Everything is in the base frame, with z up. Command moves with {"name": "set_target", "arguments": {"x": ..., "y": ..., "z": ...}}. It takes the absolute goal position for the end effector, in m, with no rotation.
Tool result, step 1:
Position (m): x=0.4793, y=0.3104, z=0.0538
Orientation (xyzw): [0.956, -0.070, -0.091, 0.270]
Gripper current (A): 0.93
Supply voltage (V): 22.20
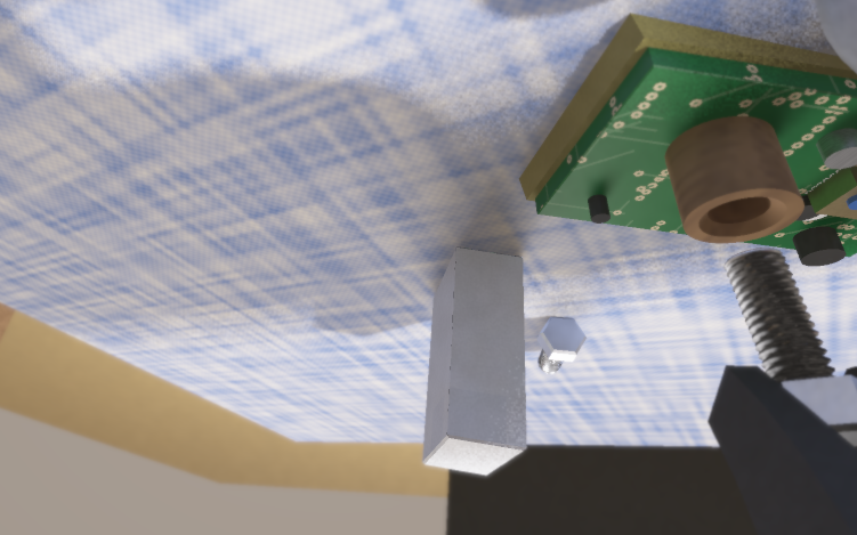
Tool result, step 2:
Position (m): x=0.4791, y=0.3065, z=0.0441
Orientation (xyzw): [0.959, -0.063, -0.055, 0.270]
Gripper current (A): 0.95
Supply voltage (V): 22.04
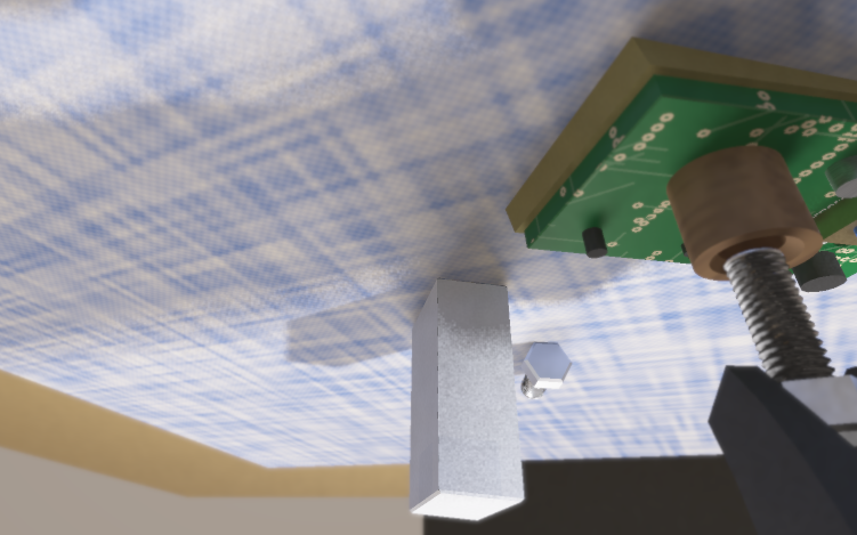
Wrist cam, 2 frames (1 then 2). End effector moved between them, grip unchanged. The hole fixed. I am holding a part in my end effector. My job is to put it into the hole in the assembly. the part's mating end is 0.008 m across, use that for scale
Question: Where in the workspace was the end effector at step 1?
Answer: x=0.4793, y=0.3104, z=0.0538
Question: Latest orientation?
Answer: [0.959, -0.063, -0.055, 0.270]
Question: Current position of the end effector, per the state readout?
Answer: x=0.4791, y=0.3065, z=0.0441
